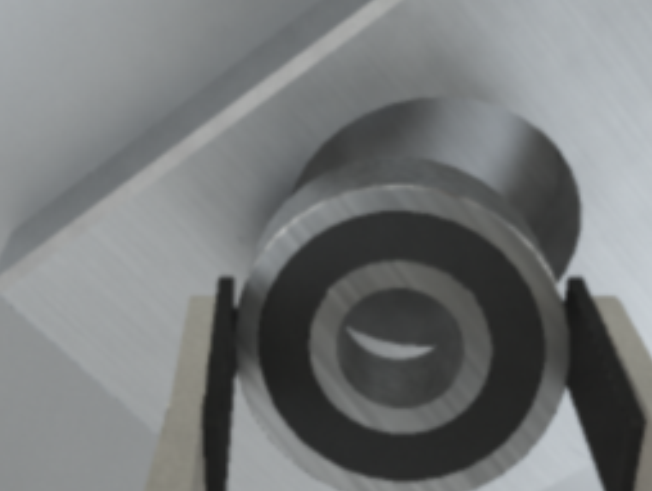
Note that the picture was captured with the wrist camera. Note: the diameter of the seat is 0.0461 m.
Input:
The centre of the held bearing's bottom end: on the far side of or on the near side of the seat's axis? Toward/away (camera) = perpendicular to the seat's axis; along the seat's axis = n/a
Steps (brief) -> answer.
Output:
Leading end at (397, 303), seat at (433, 228)
Gap along the axis ≈ 8.9 mm
Pushed straight in, it lands at (392, 267)
Its miss has a component of 31.1 px to the far side
Scale that way ≈ 5.3 px/mm
Offset = 31.1 / 5.3 = 5.9 mm
Final answer: far side
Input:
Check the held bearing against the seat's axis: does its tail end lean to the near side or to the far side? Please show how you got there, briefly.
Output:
Leading end at (397, 303)
10 mm back along its center line: (398, 333)
If it were straight, that would be at (404, 349)
The difference has a component of 15.1 px to the near side
At about 5.69 px/mm, that's 15.1 / 5.69 = 2.7 mm
Its tail end leans asin(2.7 / 10) = 16° that way, so its leading end points to the far side
Final answer: near side
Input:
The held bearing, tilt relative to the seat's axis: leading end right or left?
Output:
right
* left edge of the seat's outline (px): (289, 253)
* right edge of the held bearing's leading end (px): (550, 280)
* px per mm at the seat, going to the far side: 5.4
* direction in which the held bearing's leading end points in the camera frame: [0.09, -0.14, 0.99]
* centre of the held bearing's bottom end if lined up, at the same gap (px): (441, 263)
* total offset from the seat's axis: 9.5 mm
